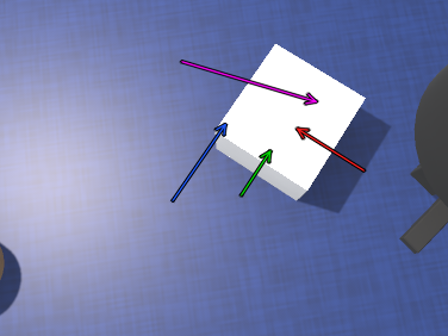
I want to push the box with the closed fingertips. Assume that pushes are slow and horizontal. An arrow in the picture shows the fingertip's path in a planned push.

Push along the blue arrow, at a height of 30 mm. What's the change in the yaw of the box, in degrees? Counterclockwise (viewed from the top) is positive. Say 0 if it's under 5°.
-13
